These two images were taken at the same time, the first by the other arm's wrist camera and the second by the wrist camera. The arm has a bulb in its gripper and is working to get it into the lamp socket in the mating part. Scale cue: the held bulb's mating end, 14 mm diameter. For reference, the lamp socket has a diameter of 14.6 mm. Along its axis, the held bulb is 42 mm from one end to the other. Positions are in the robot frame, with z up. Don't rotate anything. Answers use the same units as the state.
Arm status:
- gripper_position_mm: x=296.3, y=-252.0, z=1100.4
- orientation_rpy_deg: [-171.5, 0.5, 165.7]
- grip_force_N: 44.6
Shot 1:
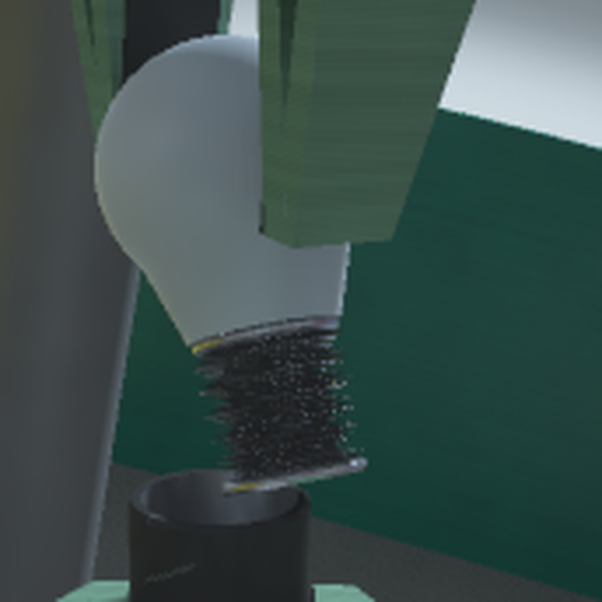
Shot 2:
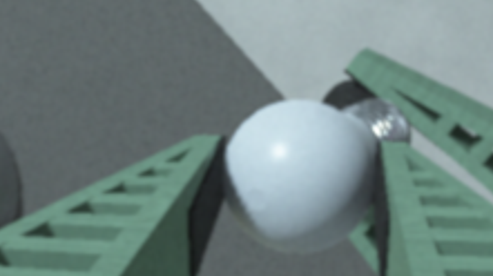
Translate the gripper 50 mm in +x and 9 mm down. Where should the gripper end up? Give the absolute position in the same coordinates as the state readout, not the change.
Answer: x=346.3, y=-252.0, z=1091.4
